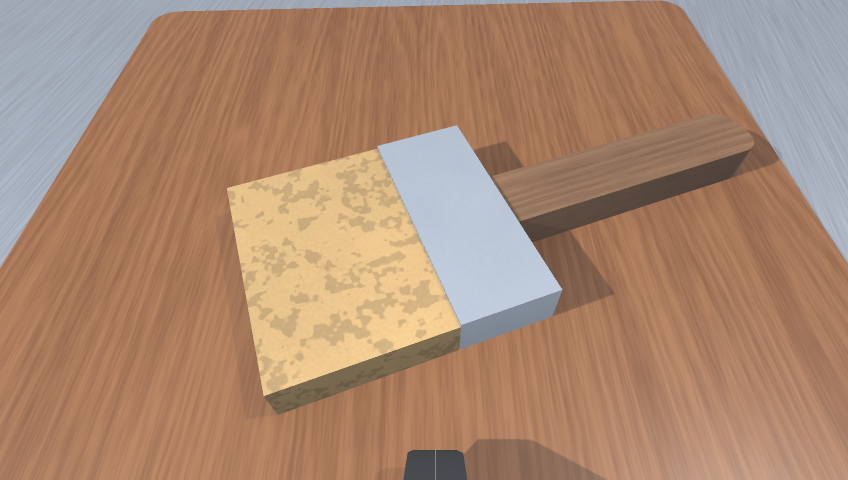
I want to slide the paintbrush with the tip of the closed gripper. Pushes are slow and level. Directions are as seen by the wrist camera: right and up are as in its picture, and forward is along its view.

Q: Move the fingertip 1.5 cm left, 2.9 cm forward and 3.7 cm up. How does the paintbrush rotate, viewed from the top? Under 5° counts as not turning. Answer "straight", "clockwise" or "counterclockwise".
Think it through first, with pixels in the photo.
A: The push goes from (435, 460) to (372, 267).
In the photo, it goes mostly up.
The center of mass is at (462, 223). Projected to the push's height, it's at (462, 218).
The push's line passes left of the center of mass.
Pushing up, left of the center of mass, turns it clockwise.
Answer: clockwise
